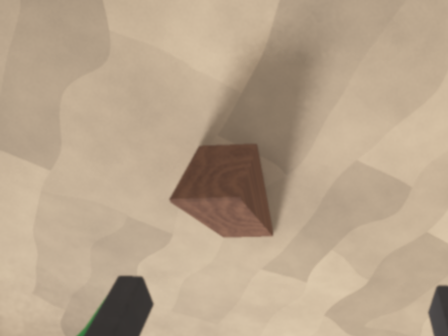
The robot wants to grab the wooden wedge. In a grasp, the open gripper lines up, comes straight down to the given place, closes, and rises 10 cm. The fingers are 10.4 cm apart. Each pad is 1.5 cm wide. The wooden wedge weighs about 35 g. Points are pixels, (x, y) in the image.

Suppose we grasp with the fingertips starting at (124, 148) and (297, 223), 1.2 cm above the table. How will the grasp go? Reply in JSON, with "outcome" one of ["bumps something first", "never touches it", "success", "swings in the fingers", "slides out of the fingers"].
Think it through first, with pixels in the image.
Way in: clear.
The fingers overlap it by 3.0 cm from their tips.
Width at the pads: 4.3 cm
Once gripped, the pads press on it about 10° from head-on.
Weight: about 35 g
Center of mass: (230, 196), 0.3 cm horizontally from the middle of where it's gripped
The pads can hold that.
Answer: {"outcome": "success"}
